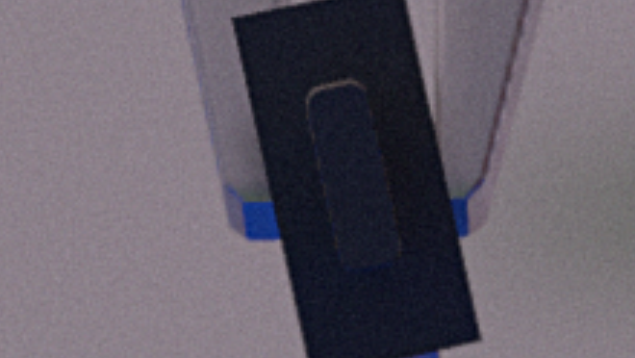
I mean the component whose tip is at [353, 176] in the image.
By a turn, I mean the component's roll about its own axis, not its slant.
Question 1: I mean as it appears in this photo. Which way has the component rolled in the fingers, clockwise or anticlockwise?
Anticlockwise
